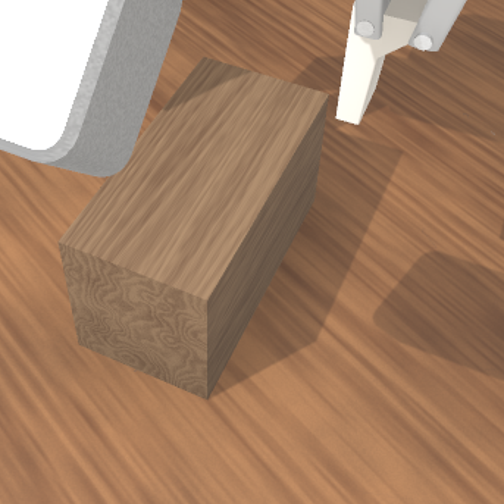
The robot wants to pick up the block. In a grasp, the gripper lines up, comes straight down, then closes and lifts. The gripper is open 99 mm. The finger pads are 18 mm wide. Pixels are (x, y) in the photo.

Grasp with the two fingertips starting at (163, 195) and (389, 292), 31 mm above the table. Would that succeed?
No
